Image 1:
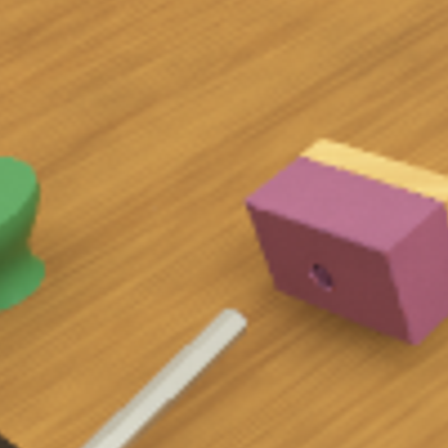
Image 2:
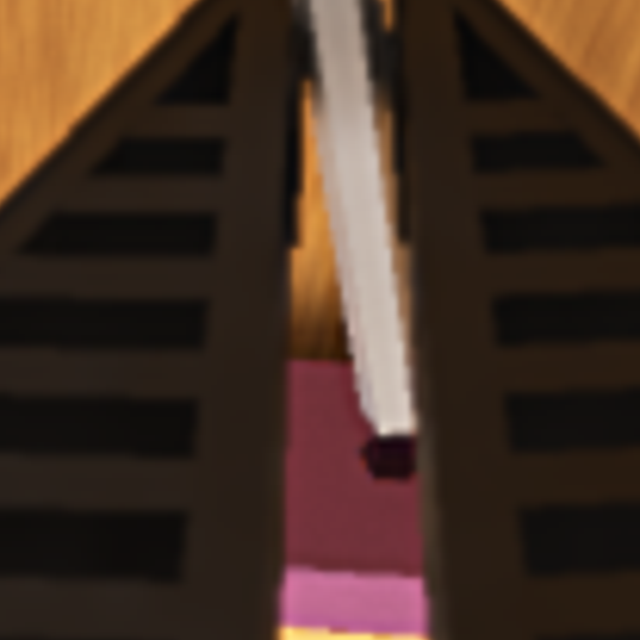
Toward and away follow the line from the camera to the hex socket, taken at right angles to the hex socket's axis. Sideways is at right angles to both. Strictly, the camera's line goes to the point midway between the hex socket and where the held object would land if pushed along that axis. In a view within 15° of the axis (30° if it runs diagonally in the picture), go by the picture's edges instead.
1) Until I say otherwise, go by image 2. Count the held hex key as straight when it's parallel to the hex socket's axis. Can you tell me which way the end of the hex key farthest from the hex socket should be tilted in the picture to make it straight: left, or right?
Right

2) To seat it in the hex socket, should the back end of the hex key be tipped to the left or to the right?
right

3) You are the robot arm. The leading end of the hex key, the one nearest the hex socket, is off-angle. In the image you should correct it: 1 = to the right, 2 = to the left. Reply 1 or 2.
2

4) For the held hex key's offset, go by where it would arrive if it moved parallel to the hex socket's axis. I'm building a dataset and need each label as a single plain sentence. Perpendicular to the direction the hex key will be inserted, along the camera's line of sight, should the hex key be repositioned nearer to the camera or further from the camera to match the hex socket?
It should be repositioned further from the camera.

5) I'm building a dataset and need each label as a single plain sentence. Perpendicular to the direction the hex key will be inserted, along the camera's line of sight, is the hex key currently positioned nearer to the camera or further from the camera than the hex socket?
It is positioned nearer to the camera.

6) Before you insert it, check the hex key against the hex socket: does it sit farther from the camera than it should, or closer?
Closer

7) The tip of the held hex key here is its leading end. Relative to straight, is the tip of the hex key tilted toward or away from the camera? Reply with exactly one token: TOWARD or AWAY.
TOWARD
